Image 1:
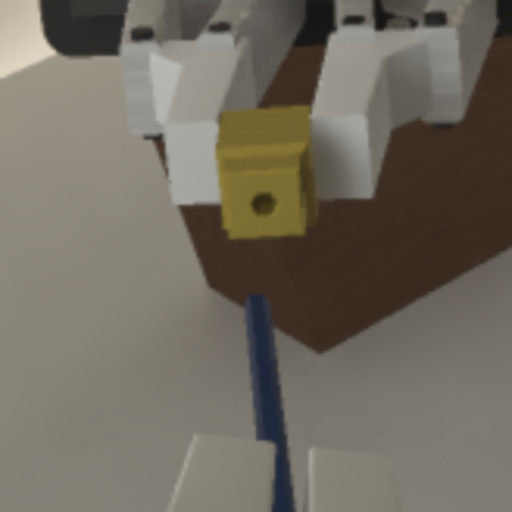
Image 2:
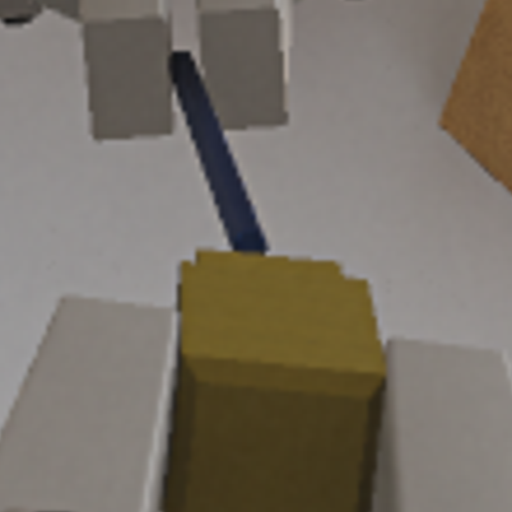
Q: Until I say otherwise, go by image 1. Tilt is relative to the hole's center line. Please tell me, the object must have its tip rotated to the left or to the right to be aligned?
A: To the right.

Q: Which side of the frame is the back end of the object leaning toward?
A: Right

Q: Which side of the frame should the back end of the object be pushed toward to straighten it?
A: Left

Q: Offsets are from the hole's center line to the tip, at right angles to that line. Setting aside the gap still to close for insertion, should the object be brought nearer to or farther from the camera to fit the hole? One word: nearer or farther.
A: nearer

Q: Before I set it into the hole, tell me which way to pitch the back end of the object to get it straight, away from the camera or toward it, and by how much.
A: Toward the camera by 2°

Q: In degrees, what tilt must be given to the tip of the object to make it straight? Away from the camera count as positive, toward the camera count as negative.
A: +2°

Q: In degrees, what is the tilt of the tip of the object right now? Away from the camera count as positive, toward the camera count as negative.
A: -2°
